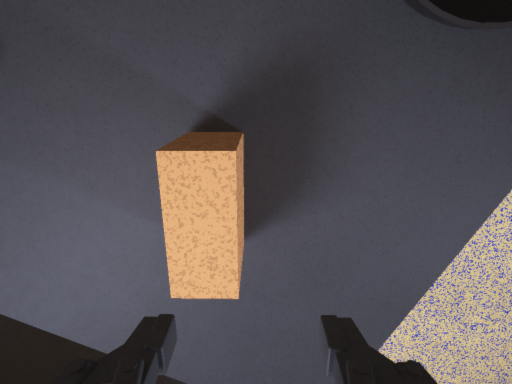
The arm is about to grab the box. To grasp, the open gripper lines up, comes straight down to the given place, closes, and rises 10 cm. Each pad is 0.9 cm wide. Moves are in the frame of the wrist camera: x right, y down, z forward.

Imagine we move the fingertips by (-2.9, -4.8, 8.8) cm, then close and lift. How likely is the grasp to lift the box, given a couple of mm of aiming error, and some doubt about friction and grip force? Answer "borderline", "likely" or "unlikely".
likely

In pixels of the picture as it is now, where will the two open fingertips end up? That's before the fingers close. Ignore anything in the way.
(167, 193) and (246, 193)

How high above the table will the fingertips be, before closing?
5.2 cm

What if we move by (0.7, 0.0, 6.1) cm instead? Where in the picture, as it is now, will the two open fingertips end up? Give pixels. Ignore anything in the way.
(217, 278) and (308, 278)

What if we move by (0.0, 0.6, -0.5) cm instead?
(172, 350) and (321, 351)

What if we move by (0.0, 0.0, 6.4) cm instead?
(205, 277) and (295, 277)

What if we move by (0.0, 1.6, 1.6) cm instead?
(186, 348) and (310, 349)
